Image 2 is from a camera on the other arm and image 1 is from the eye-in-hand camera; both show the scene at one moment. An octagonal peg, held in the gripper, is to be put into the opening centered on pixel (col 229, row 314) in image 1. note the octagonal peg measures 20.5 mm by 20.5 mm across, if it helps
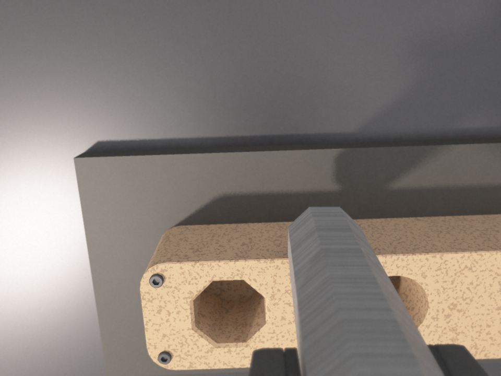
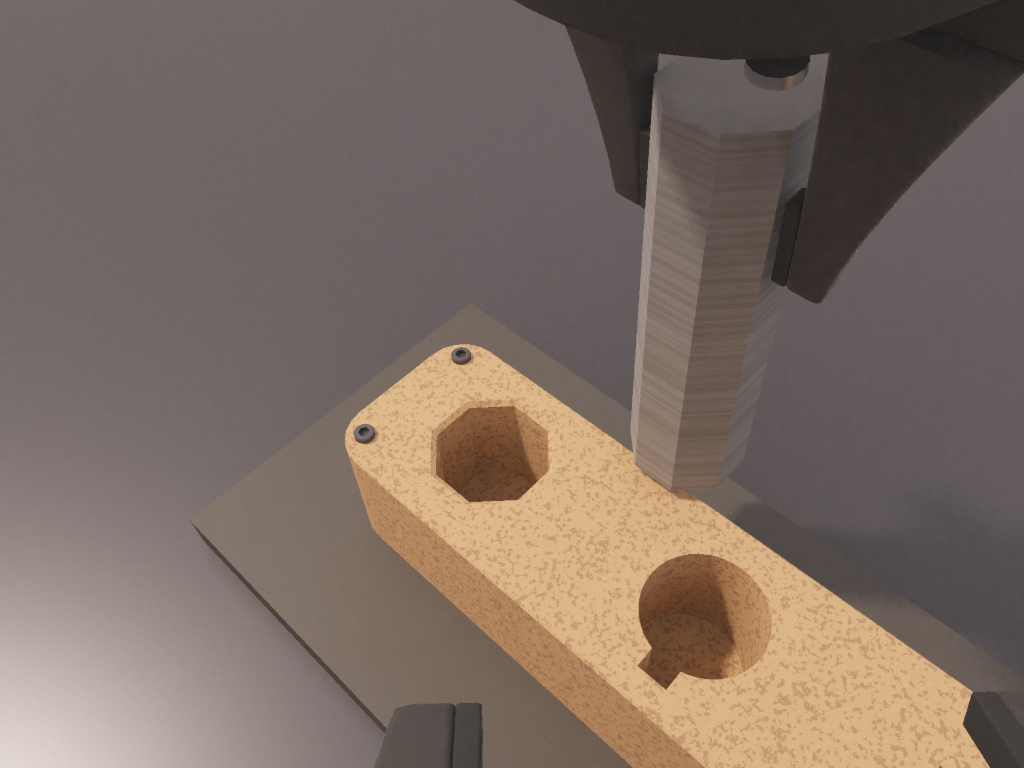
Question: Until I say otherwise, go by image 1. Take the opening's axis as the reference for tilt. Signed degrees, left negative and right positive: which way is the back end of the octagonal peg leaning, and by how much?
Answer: -3°

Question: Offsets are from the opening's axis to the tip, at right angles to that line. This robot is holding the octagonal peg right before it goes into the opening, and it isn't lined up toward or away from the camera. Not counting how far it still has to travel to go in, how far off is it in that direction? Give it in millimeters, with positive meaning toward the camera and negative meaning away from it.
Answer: +22 mm

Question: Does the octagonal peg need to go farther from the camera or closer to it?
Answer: Farther from the camera, by 22 mm.

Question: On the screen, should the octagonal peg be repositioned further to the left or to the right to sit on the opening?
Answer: It should be repositioned further to the left.

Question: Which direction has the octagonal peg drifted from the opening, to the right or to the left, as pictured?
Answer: It has drifted to the right.
